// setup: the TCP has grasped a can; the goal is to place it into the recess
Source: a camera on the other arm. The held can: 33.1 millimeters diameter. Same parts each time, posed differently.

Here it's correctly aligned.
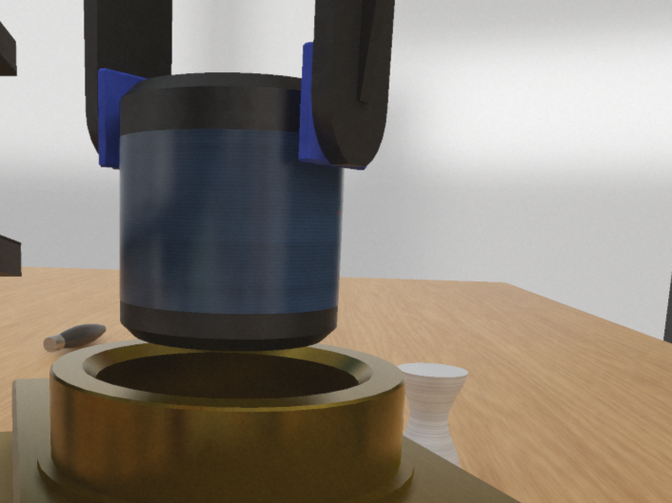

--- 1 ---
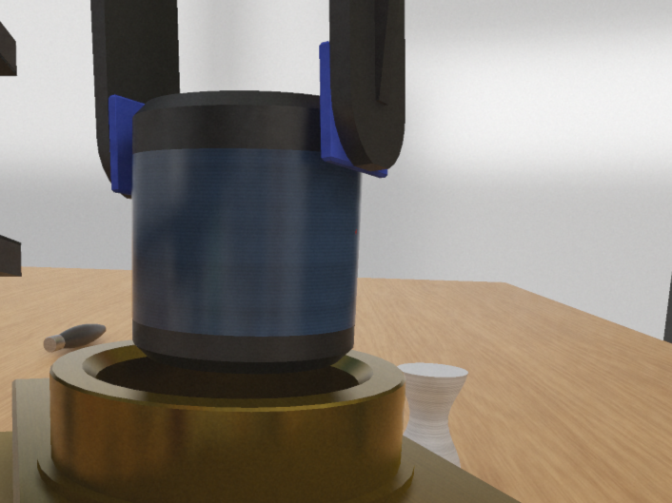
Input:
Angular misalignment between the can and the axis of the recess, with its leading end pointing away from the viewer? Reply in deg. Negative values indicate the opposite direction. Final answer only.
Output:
0
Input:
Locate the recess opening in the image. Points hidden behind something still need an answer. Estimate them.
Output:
(227, 363)
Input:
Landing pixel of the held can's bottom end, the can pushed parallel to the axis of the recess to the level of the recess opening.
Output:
(242, 367)
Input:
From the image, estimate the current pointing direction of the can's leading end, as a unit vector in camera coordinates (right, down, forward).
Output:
[-0.02, 0.99, 0.17]
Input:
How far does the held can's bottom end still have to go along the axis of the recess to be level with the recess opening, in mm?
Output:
2.1 mm

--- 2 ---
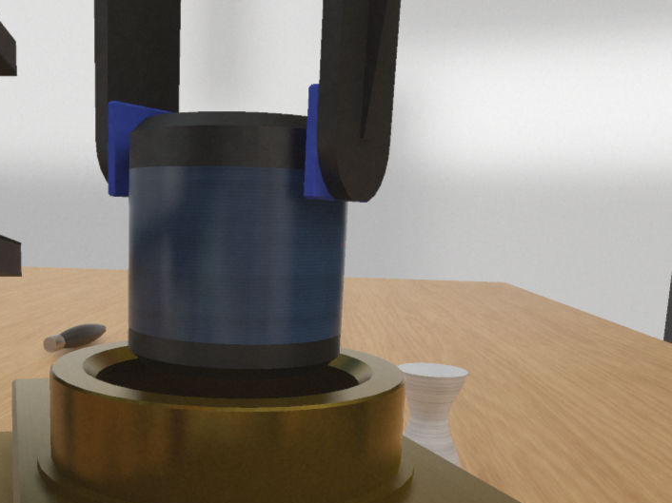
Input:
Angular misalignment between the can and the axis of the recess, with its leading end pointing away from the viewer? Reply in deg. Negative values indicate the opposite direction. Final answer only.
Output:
0
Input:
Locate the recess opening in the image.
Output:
(227, 363)
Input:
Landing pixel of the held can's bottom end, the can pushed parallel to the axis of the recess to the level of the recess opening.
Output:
(233, 360)
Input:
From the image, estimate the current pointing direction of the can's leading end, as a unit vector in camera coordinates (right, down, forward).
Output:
[-0.03, 0.98, 0.17]
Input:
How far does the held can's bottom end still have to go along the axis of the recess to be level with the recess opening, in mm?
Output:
0.2 mm

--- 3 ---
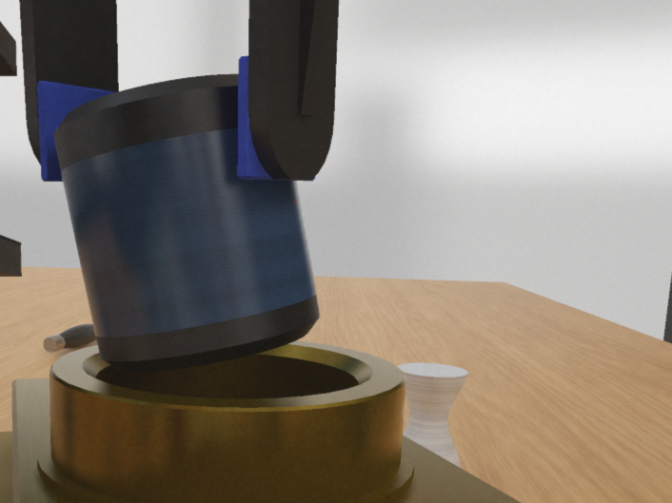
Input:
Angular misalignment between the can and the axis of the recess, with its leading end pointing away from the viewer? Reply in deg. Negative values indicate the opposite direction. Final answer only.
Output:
-2
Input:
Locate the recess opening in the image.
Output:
(227, 363)
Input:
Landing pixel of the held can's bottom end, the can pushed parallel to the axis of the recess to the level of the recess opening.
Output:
(211, 368)
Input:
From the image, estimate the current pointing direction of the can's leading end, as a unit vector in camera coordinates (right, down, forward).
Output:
[0.18, 0.97, 0.14]
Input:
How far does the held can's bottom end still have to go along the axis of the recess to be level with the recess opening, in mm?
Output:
3.1 mm

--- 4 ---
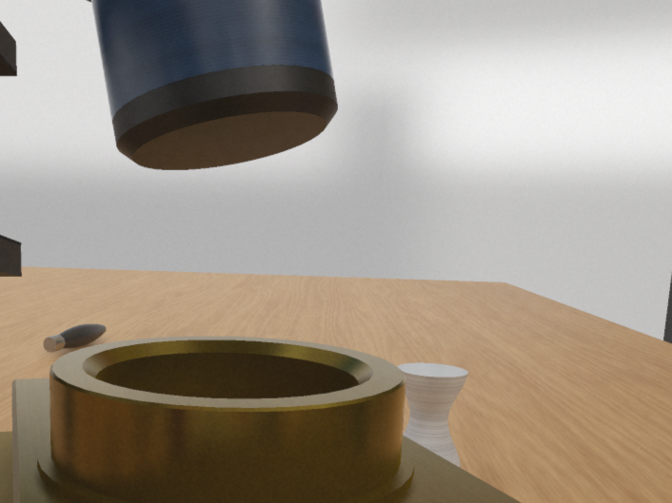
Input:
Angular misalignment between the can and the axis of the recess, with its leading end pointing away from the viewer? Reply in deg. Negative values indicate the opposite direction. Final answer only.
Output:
-8
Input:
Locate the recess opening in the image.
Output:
(227, 363)
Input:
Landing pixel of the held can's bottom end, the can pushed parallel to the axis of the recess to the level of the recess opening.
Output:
(224, 362)
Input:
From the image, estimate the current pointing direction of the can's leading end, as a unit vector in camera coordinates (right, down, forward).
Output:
[0.17, 0.99, 0.02]
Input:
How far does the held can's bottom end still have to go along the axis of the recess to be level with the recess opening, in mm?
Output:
33.1 mm

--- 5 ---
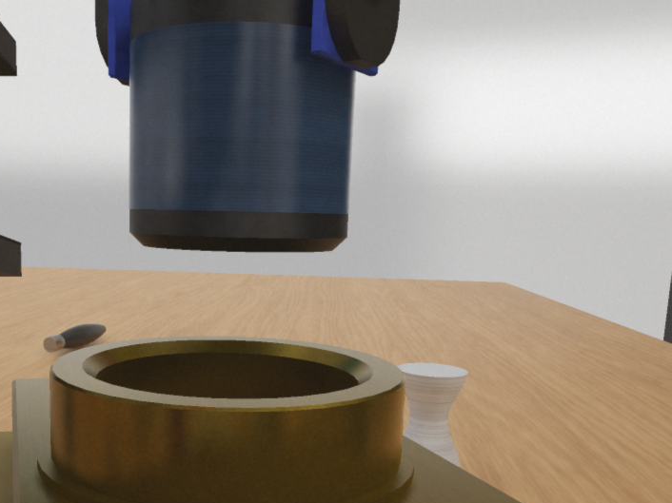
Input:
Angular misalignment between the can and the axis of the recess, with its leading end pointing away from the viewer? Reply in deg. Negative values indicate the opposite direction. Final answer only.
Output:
0
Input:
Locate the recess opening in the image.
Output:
(227, 363)
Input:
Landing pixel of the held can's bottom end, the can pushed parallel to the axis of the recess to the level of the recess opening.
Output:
(234, 361)
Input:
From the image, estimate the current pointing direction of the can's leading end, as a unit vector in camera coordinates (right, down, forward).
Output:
[-0.02, 0.99, 0.17]
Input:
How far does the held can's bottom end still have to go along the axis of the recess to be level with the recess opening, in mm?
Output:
17.9 mm

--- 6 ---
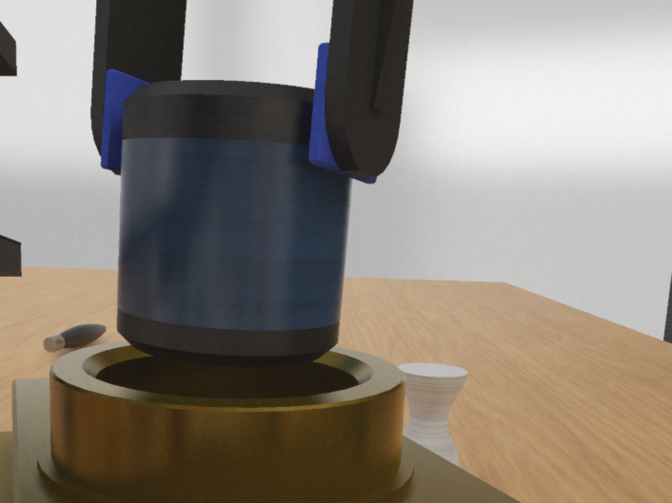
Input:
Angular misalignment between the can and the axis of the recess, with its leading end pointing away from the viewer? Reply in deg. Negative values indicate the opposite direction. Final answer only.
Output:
1
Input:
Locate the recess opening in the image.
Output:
(227, 363)
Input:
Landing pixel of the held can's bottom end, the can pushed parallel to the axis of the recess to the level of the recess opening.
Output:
(226, 367)
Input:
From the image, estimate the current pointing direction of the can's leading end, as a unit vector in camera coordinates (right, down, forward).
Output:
[-0.06, 0.98, 0.19]
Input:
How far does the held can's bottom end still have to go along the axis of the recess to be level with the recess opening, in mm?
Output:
3.4 mm

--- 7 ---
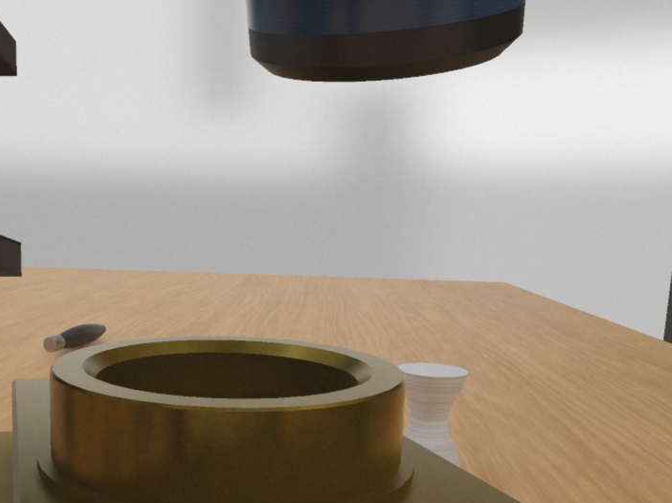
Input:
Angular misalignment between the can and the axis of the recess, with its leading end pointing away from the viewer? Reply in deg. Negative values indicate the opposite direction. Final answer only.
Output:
21
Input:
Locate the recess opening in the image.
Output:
(227, 363)
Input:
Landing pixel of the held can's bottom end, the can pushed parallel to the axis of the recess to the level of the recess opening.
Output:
(362, 386)
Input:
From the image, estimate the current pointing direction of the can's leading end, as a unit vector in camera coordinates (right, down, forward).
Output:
[0.11, 0.86, 0.50]
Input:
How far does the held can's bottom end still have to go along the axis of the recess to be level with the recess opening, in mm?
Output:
43.0 mm
